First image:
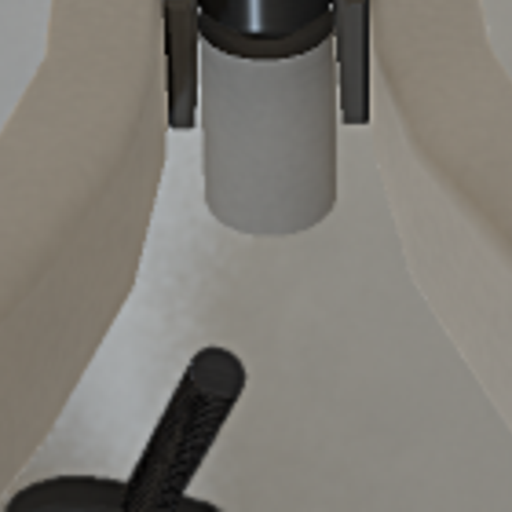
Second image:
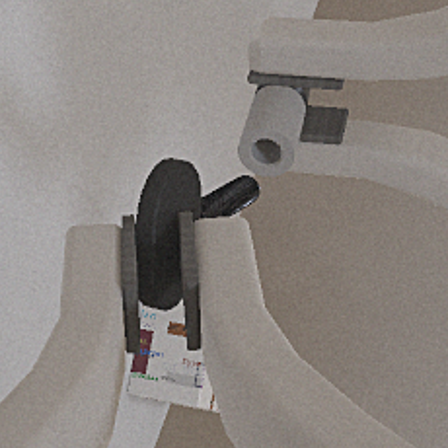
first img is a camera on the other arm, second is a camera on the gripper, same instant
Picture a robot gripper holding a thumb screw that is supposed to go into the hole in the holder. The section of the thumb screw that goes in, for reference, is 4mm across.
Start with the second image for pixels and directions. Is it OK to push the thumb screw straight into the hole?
Not yet. Swing the thumb screw's back end 18° right and 16° away from the camera, pivoting on its tip. Shift the thumb screw 1.1 mm right and 3.6 mm away from the camera. Then slide it straight in.
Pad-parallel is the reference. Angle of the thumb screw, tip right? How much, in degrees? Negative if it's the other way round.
29
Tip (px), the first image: [219, 371]
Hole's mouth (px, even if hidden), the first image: [270, 193]
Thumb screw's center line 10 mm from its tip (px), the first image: [174, 452]
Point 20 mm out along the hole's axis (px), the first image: [277, 436]
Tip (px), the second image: [247, 188]
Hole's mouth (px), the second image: [265, 153]
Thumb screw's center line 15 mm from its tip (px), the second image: [198, 217]
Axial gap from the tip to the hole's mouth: 14.4 mm
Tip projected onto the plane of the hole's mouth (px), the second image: [263, 131]
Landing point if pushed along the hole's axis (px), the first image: [211, 192]
